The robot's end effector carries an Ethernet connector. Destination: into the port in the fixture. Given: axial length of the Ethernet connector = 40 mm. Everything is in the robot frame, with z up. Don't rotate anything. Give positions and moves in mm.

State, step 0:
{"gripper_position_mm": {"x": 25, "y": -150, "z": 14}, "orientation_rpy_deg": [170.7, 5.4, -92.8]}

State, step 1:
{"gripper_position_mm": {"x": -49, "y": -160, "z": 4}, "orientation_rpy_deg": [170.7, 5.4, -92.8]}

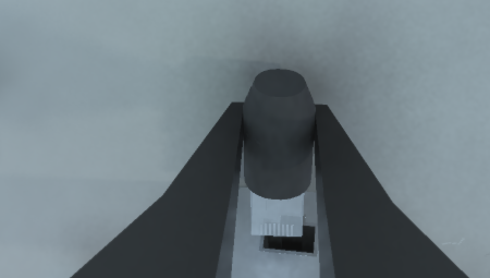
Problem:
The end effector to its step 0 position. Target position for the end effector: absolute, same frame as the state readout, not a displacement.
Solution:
{"x": 25, "y": -150, "z": 14}
